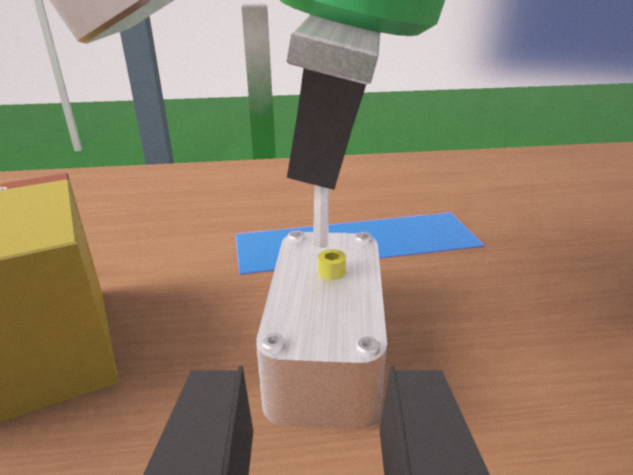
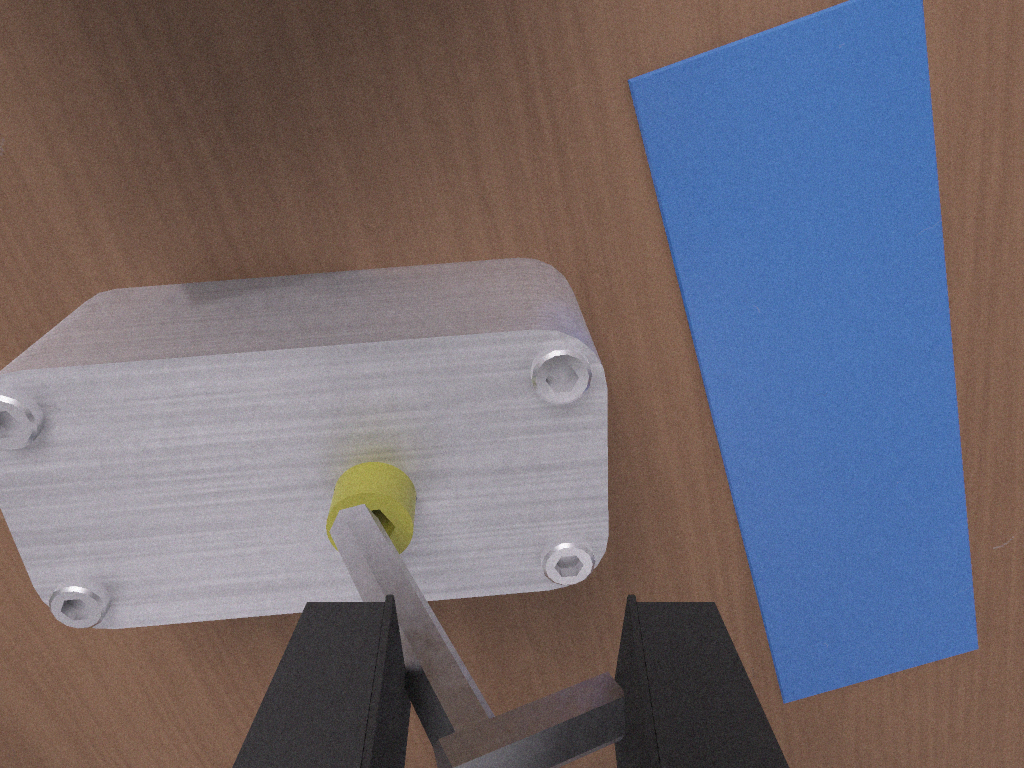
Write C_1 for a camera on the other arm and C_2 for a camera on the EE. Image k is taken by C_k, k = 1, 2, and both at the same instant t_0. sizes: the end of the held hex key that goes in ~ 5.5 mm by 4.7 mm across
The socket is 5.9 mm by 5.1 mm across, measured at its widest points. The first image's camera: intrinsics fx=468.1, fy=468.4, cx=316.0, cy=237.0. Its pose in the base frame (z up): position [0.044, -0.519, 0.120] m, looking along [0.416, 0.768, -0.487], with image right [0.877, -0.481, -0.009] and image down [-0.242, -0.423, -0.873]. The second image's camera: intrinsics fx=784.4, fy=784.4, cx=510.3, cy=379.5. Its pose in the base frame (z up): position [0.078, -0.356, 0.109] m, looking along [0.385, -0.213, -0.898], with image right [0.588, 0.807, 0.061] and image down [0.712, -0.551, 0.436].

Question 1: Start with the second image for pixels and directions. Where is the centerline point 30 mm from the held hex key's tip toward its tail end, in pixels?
[460, 723]

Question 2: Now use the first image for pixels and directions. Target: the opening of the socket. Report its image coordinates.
[331, 256]

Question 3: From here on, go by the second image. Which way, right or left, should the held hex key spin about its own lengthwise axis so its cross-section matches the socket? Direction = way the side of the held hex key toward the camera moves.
left

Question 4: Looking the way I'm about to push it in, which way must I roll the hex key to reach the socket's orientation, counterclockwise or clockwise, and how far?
Counterclockwise, 3°.

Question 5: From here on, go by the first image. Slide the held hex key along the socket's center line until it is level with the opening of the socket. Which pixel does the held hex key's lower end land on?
[320, 257]

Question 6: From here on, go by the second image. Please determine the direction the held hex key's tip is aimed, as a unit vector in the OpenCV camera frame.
[-0.44, -0.37, 0.82]

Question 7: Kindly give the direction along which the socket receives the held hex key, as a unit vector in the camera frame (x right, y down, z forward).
[-0.06, -0.44, 0.90]

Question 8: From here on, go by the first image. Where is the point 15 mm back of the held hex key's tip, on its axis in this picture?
[321, 203]

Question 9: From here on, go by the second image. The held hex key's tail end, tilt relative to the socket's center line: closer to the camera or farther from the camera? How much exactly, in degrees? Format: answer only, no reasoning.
closer, 7°

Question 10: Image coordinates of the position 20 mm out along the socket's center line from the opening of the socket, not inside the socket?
[348, 658]

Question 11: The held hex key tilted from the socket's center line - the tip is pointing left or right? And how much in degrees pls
left, 22°

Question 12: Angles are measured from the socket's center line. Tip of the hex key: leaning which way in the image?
Left

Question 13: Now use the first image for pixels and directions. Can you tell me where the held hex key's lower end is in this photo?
[320, 246]

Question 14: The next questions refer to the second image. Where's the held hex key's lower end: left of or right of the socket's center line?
left

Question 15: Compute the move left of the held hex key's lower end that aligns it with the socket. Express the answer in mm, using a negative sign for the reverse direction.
-2

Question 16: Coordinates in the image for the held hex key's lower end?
[353, 523]

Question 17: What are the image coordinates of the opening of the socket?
[369, 528]

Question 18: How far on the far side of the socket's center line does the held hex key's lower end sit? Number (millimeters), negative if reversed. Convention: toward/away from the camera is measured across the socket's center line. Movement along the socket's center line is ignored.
-4

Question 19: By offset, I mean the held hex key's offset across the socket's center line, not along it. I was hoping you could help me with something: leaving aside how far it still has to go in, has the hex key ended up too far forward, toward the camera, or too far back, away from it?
forward

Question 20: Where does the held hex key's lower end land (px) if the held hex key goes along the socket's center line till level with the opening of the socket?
[357, 501]

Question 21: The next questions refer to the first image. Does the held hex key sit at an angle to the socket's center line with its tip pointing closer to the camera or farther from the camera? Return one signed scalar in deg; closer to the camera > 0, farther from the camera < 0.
23

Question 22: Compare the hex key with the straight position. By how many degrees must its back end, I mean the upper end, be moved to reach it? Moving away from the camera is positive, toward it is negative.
-23°

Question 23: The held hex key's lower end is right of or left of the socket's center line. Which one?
left

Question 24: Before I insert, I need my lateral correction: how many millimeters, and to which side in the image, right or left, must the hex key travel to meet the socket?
4 mm, right
